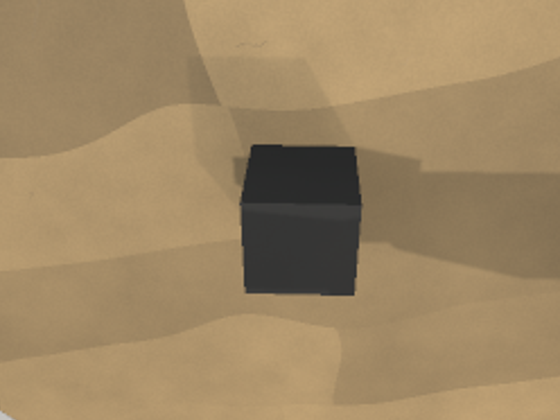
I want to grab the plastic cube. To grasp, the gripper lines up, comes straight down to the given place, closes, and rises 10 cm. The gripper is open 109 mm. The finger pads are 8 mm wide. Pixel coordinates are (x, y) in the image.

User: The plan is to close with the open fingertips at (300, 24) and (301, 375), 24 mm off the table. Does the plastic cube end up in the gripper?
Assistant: Yes.
